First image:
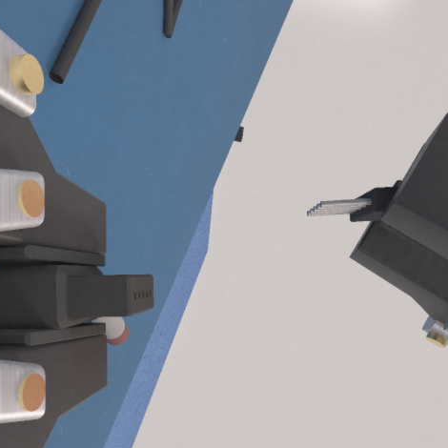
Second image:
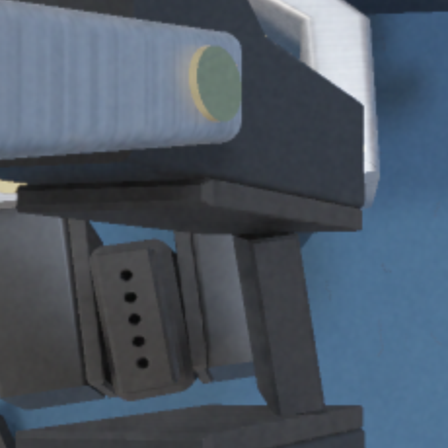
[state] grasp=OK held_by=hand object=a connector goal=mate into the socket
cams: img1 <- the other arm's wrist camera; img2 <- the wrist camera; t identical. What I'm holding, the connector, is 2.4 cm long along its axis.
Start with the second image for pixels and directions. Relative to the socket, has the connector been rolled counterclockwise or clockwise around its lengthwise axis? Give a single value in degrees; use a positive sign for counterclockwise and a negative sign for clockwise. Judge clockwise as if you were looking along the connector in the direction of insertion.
-1
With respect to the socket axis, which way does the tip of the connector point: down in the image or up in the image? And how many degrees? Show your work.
Tip at [257, 302]
20 mm back along its center line: [281, 322]
If it were straight, that would be at [259, 297]
The difference has a component of 25.6 px down in the image
At about 12.84 px/mm, that's 25.6 / 12.84 = 2.0 mm
Its rear end leans asin(2.0 / 20) = 6° that way, so its tip points up in the image
Final answer: up, 6°
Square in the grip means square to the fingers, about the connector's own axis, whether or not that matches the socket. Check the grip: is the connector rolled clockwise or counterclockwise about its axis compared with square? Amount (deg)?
counterclockwise, 9°
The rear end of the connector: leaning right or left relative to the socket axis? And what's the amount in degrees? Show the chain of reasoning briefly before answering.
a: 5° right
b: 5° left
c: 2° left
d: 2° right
Tip at [257, 302]
20 mm back along its center line: [281, 322]
If it were straight, that would be at [259, 297]
The difference has a component of 22.8 px right
At about 13.75 px/mm, that's 22.8 / 13.75 = 1.7 mm
Its rear end leans asin(1.7 / 20) = 5° that way, so its tip points left
Final answer: a
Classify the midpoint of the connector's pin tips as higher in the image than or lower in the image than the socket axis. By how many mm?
higher, 1.5 mm
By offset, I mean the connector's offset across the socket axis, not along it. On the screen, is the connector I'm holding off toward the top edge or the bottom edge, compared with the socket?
top
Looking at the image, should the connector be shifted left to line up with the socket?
Yes
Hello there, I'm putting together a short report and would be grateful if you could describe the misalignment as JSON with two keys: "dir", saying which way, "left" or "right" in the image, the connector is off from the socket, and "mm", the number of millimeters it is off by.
{"dir": "right", "mm": 12.8}
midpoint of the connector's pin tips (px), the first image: [313, 209]
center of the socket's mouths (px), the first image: [143, 293]
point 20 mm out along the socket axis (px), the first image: [271, 291]
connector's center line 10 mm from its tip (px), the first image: [374, 205]
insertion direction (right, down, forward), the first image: [-1.00, 0.02, -0.03]
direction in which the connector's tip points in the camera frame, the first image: [-0.99, 0.08, -0.15]
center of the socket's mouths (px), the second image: [134, 319]
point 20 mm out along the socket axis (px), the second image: [114, 318]
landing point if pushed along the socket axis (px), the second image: [256, 306]
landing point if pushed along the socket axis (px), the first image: [142, 211]
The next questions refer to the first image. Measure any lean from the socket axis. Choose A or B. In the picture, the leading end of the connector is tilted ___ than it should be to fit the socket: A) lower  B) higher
A
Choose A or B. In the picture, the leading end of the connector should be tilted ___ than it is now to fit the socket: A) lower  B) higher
B
